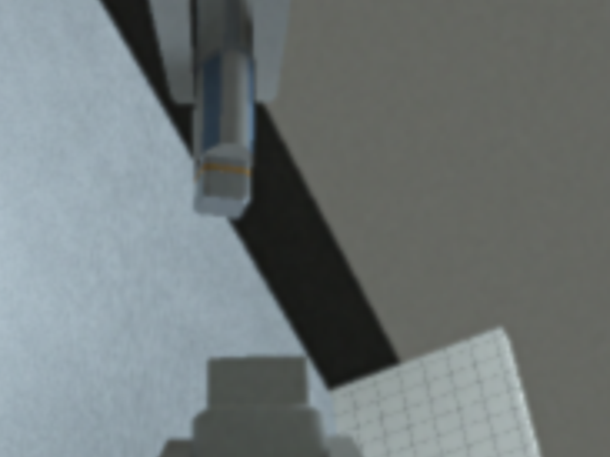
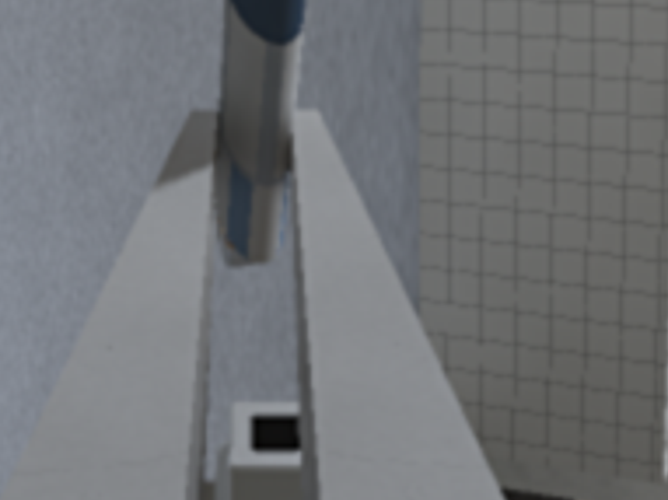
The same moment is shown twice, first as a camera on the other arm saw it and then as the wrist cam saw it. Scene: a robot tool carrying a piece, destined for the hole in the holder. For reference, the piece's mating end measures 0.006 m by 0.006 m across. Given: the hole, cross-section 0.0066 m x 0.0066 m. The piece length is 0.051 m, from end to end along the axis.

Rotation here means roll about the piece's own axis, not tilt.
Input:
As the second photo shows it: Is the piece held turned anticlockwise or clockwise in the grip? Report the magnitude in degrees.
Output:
anticlockwise, 15 degrees
